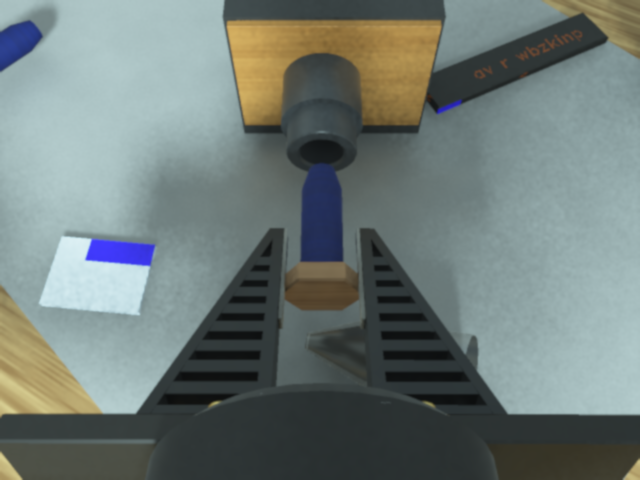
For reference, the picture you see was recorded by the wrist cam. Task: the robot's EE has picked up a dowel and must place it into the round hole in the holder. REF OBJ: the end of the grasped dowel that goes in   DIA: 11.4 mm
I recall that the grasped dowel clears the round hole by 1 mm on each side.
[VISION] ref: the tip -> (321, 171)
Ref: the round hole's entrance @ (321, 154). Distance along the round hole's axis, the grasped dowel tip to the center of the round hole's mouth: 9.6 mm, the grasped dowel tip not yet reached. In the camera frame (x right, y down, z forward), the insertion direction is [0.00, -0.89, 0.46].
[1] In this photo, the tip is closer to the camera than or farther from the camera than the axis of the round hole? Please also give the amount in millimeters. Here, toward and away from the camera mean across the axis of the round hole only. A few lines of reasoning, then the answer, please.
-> Tip at (321, 171), round hole at (321, 154)
Gap along the axis ≈ 9.6 mm
Pushed straight in, it lands at (321, 144)
Its miss has a component of 9.9 px closer to the camera
Scale that way ≈ 2.0 px/mm
Offset = 9.9 / 2.0 = 5.0 mm
Answer: Closer, 5.0 mm
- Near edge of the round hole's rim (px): (321, 140)
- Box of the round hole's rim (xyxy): [299, 141, 343, 166]
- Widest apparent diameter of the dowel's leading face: 26 px
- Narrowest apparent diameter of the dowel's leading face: 15 px
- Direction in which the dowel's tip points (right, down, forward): [0.00, -0.87, 0.49]
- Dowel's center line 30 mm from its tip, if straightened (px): (321, 266)
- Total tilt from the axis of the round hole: 2 degrees
